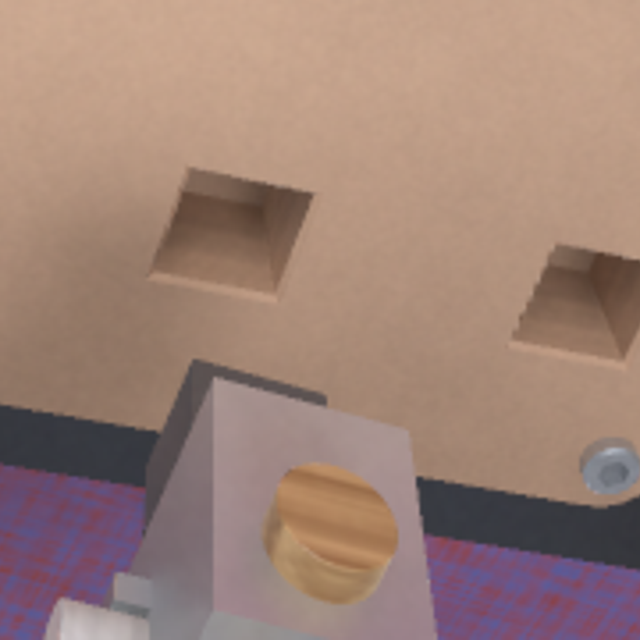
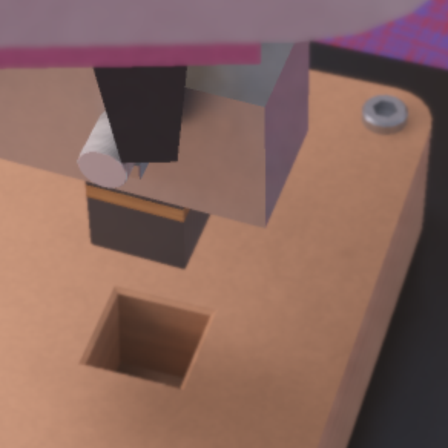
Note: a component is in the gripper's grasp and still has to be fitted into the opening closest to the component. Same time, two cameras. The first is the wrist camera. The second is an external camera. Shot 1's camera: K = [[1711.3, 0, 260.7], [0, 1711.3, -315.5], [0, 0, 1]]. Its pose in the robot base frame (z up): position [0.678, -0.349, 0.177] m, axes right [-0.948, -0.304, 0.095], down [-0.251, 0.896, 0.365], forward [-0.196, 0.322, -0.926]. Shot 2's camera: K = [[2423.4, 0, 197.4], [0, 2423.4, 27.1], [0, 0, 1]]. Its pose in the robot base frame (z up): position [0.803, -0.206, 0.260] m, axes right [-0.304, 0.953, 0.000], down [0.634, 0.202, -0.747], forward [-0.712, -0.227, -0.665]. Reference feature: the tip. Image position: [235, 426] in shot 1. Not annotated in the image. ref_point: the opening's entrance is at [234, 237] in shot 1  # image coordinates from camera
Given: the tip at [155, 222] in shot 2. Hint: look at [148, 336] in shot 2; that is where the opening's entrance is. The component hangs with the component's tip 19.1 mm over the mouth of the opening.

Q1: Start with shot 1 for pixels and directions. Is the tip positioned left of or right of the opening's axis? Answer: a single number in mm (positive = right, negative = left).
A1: -1.5
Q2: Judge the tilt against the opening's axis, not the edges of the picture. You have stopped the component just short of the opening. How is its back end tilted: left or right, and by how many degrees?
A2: Left, 4°
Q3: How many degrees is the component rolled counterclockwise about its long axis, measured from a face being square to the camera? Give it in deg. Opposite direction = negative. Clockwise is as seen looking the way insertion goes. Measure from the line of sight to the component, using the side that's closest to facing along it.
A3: -20
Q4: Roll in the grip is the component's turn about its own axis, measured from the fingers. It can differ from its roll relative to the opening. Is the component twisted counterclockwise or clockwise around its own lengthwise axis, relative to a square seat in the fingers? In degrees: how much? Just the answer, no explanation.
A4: Clockwise, 20°
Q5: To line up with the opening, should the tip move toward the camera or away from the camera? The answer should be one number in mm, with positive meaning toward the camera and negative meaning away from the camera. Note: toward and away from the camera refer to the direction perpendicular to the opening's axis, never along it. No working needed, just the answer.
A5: 0.9
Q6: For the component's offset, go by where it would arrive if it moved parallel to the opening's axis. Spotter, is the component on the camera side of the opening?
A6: No
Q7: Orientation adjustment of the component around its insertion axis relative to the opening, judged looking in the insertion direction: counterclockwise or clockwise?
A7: counterclockwise
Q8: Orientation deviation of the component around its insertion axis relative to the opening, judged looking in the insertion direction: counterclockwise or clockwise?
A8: clockwise
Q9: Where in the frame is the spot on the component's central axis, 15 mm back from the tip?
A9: [237, 604]
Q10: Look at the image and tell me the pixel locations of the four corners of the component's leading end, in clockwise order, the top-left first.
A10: [194, 358], [321, 393], [275, 492], [151, 459]
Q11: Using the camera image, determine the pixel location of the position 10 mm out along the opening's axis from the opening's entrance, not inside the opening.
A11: [244, 323]
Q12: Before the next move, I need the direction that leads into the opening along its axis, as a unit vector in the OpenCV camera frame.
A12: [-0.09, -0.37, 0.93]
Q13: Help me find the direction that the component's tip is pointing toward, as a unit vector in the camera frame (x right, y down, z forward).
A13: [-0.02, -0.35, 0.94]
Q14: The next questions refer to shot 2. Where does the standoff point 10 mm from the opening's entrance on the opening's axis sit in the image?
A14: [147, 272]
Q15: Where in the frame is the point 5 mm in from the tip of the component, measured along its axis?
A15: [154, 190]
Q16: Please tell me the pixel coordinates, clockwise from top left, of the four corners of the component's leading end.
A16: [128, 176], [216, 199], [184, 269], [94, 245]
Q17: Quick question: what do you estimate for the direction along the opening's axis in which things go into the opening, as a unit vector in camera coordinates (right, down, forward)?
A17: [0.00, 0.75, 0.67]
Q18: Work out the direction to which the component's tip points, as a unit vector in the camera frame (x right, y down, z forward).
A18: [0.02, 0.70, 0.72]
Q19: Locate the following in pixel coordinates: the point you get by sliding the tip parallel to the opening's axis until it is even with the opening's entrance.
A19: [157, 346]
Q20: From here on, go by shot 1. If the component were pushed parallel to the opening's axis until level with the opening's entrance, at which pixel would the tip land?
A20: [217, 248]
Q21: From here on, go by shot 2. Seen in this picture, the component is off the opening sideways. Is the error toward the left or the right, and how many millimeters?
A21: Toward the right, 1.0 mm
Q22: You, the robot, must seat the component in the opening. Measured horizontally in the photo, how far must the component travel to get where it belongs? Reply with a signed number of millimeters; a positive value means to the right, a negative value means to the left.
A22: -1.0 mm
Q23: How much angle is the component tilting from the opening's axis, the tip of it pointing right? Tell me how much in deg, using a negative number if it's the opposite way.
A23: 1
